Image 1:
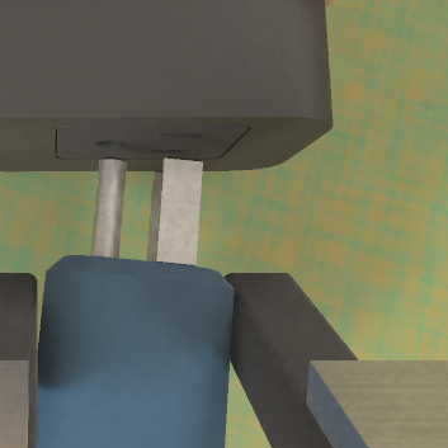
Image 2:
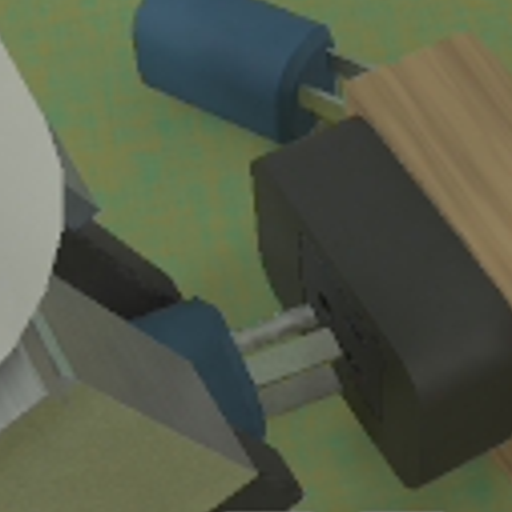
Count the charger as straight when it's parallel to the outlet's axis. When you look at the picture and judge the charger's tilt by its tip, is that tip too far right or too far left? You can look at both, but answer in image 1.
The tip is too far right.

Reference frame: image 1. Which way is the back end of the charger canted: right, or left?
It's canted left.

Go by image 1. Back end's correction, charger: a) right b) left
a
